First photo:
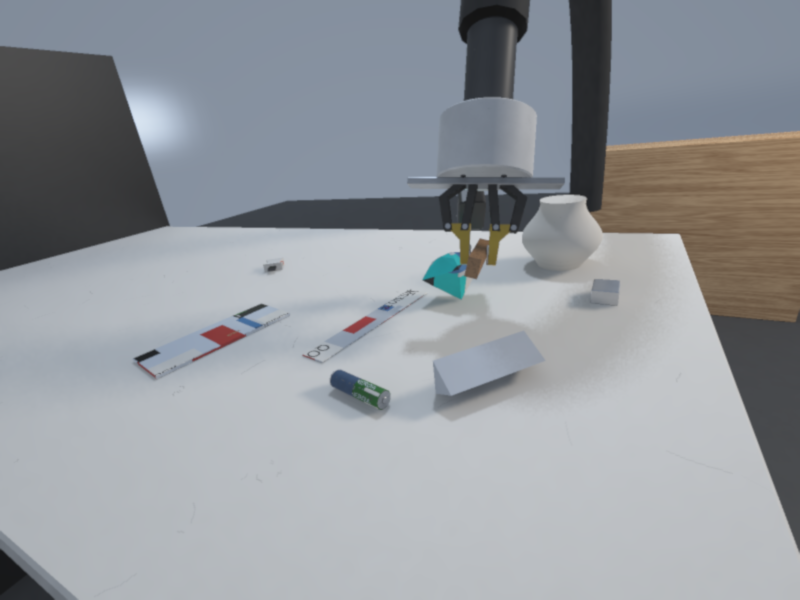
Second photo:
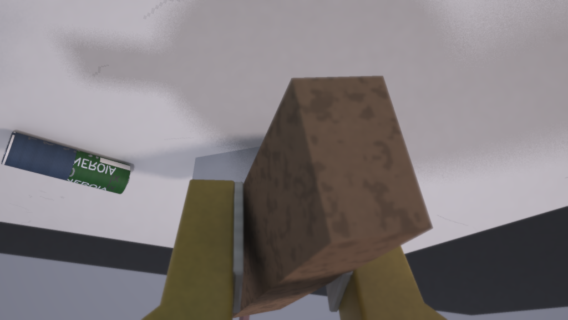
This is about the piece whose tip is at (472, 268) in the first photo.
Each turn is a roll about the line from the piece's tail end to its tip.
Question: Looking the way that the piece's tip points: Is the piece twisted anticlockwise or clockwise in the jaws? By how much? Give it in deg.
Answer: 10.2° anticlockwise
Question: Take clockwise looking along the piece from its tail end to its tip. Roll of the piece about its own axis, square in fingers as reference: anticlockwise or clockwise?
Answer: Anticlockwise
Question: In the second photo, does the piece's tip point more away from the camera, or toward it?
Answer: Away
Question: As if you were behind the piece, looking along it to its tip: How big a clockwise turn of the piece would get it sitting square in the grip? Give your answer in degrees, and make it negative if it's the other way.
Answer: 10.2
